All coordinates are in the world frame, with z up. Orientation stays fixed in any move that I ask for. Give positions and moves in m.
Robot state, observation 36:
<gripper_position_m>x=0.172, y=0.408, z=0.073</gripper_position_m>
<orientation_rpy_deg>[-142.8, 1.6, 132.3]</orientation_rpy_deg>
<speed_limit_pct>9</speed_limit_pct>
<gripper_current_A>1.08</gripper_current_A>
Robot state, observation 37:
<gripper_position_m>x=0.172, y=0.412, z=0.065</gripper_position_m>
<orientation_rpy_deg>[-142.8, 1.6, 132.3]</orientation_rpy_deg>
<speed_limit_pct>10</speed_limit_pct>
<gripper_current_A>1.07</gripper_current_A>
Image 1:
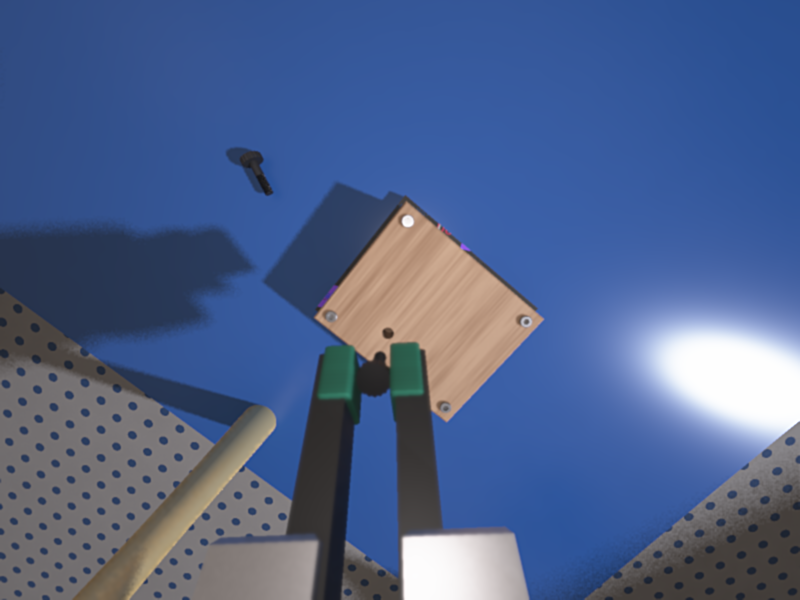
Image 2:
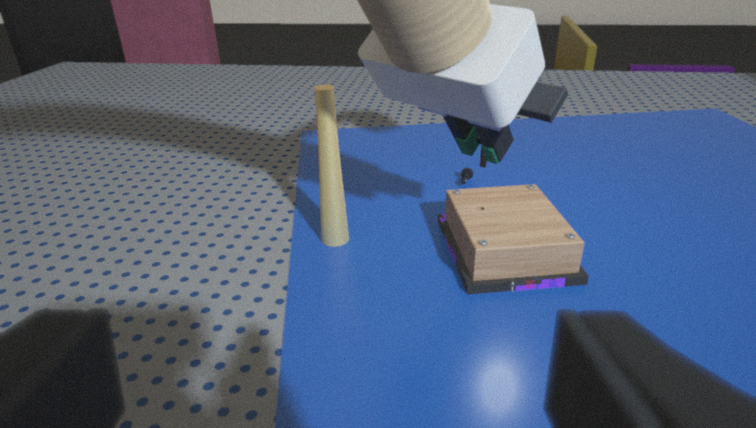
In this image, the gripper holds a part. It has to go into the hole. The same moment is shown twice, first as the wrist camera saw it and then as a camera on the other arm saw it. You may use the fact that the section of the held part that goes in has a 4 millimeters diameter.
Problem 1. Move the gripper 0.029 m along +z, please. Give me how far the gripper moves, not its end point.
x=0.000, y=0.000, z=0.029
